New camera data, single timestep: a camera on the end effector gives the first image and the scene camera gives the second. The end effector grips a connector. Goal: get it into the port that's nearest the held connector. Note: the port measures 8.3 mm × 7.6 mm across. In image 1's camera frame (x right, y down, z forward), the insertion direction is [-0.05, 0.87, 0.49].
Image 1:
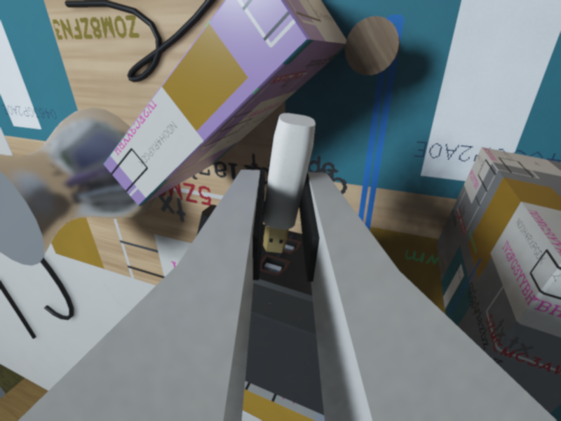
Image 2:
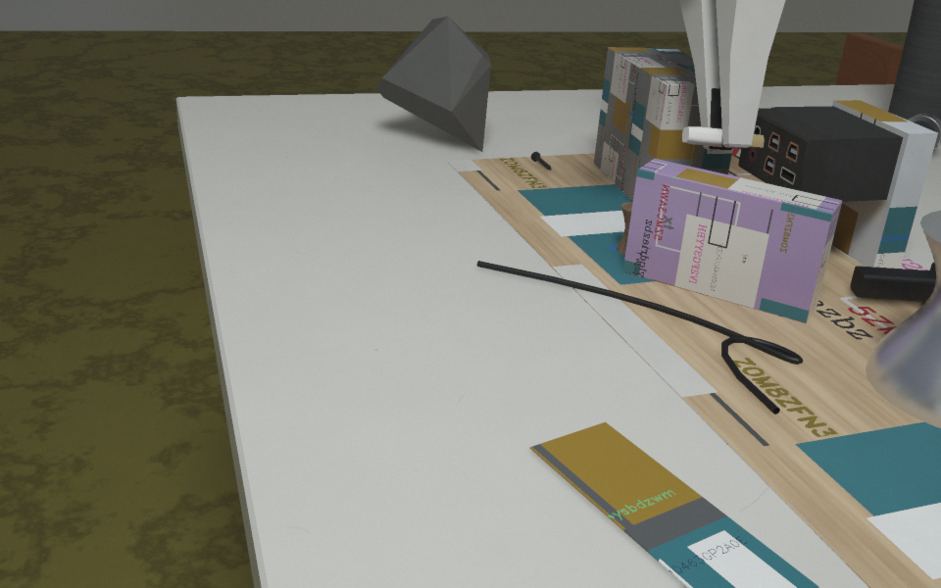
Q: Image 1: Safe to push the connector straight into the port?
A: No. Swing the connector's back end 6 deg left and 7 deg to the far side, pivoting on its tip. Turn it 22 deg clockwise, as seen from its back end. Then slide it straight in.
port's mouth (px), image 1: (273, 265)
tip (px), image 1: (274, 245)
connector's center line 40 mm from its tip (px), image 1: (292, 144)
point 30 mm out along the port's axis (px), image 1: (276, 194)
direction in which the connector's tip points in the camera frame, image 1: [-0.15, 0.80, 0.58]
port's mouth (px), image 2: (774, 141)
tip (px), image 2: (761, 141)
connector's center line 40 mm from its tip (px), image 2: (697, 135)
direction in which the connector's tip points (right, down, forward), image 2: [0.98, 0.06, 0.19]
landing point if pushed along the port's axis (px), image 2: (774, 141)
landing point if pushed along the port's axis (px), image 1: (273, 265)
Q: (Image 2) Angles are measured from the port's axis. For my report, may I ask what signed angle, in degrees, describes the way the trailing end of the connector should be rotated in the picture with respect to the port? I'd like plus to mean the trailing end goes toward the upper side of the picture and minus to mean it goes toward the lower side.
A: -7°
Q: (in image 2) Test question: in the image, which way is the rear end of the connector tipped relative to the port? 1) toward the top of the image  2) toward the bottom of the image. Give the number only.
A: 1
